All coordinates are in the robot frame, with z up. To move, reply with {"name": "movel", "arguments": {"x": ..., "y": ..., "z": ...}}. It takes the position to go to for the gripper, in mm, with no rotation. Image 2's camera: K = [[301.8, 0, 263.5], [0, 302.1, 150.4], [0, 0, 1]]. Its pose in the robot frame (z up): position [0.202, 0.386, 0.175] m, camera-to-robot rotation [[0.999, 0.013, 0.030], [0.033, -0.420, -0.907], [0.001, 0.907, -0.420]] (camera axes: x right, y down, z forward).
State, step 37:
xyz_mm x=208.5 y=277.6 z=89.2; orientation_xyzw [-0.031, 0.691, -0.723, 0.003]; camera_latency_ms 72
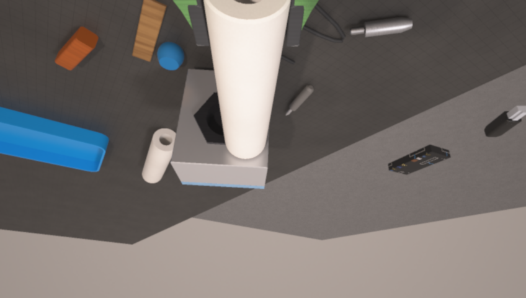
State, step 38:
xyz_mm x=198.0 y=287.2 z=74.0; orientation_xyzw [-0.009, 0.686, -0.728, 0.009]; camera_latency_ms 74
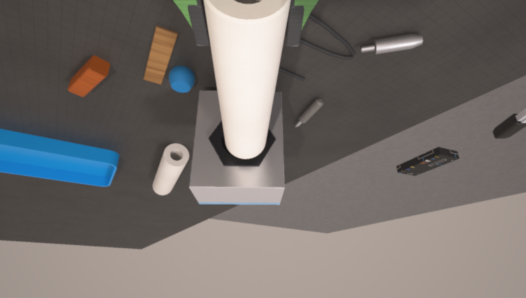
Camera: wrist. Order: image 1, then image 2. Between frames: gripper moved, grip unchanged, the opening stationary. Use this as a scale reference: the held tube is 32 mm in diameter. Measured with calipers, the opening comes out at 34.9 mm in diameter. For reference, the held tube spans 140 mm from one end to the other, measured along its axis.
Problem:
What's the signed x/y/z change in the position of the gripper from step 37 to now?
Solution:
x=-10.5 y=9.6 z=-15.2

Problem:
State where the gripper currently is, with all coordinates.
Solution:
x=198.0 y=287.2 z=74.0

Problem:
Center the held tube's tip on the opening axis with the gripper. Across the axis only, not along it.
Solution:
{"name": "movel", "arguments": {"x": 194.8, "y": 287.2, "z": 67.3}}
